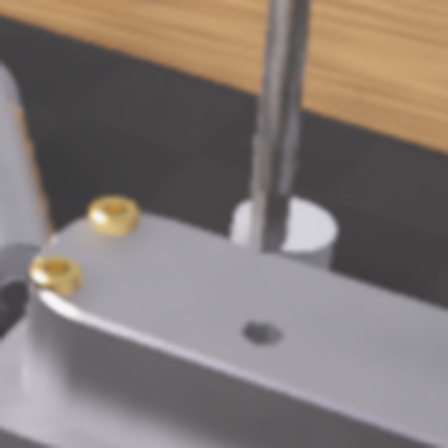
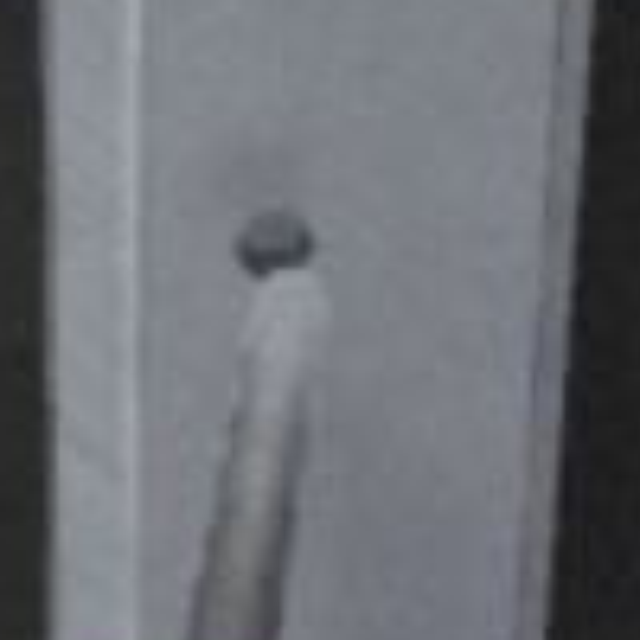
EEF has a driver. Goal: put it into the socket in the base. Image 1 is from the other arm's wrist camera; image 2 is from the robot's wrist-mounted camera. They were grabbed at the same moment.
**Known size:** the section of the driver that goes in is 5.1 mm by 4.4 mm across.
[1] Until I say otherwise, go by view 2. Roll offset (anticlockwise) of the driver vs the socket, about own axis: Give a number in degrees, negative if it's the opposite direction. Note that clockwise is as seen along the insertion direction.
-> 0

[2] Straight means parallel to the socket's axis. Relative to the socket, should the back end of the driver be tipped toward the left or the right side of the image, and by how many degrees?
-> Toward the right side, 9 degrees

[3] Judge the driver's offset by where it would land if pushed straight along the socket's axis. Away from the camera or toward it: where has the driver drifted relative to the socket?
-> Toward it

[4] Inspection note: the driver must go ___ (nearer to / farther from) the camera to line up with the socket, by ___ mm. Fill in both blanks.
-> Farther from, 1 mm
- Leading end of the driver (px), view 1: [267, 243]
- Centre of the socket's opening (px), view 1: [262, 333]
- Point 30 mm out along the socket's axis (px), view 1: [295, 132]
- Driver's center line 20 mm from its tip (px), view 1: [279, 117]
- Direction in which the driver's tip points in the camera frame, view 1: [0.02, 0.75, 0.66]
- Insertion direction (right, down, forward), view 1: [-0.06, 0.83, 0.55]
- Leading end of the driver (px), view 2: [292, 298]
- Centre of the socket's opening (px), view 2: [274, 247]
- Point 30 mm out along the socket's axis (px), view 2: [317, 408]
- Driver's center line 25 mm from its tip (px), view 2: [267, 441]
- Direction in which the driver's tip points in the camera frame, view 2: [0.16, -0.54, 0.83]
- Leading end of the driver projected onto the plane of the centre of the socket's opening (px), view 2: [274, 230]
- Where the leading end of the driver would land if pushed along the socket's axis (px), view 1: [253, 330]
